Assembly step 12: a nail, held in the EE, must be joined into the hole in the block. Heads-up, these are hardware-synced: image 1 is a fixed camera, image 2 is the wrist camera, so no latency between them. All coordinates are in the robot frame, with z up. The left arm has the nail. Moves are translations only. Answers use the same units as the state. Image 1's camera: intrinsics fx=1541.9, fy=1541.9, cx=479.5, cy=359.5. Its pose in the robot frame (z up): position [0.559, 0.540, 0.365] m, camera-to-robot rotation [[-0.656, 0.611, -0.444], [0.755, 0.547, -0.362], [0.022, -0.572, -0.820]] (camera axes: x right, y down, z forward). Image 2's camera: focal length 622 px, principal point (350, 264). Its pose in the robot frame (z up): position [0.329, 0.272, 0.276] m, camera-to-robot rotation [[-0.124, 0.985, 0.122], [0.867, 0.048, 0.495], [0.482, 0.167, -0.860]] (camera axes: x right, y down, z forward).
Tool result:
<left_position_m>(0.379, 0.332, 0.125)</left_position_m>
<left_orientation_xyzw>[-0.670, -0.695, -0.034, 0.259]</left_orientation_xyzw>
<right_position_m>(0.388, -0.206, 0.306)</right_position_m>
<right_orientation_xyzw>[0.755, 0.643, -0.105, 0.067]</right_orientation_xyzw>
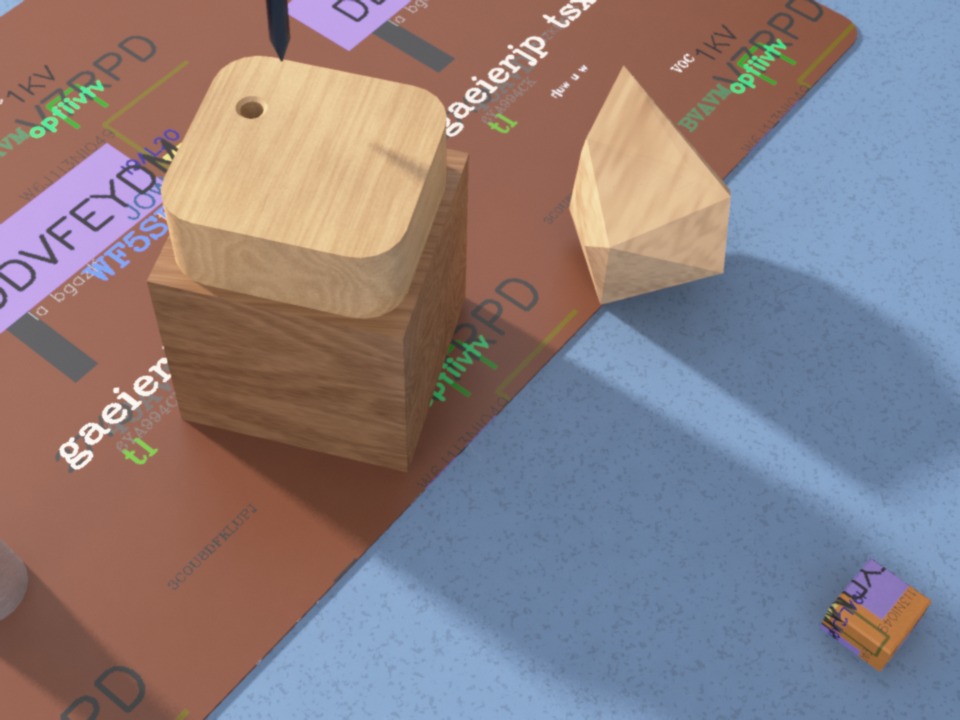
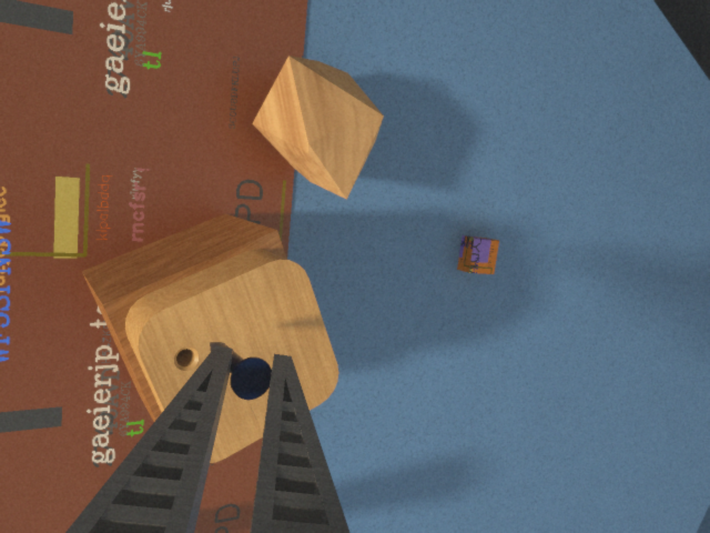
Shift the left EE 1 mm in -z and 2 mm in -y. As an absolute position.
(0.379, 0.330, 0.124)
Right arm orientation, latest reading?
[0.755, 0.643, -0.105, 0.067]
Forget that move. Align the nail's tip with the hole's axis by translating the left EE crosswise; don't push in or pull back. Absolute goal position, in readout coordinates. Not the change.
(0.387, 0.328, 0.125)
